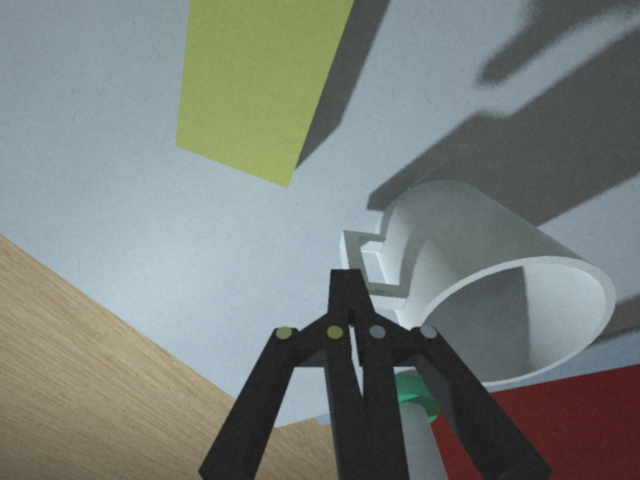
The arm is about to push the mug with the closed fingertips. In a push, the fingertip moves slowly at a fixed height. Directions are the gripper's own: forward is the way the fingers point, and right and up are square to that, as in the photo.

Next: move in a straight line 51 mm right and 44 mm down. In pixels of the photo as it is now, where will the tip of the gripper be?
(439, 343)

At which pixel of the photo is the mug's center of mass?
(444, 263)

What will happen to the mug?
It slides, and turns counterclockwise by about 30° (seen from above).

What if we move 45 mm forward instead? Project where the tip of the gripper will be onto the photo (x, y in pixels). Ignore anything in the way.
(338, 227)

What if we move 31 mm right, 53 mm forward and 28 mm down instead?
(383, 258)

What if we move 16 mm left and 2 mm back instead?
(307, 280)

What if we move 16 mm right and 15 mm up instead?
(386, 247)
